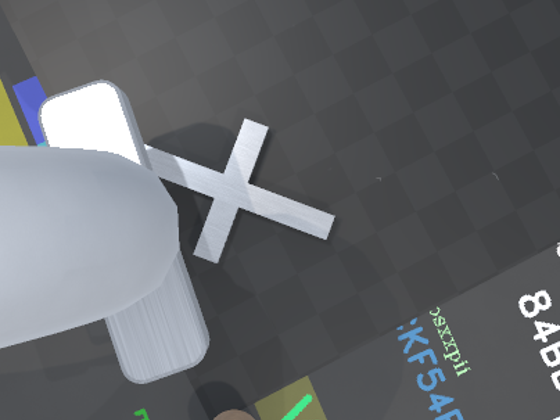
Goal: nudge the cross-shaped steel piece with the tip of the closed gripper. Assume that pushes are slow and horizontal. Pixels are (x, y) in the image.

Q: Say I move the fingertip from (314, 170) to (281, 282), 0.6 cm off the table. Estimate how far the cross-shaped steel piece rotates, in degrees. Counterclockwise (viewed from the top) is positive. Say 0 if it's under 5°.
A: -44
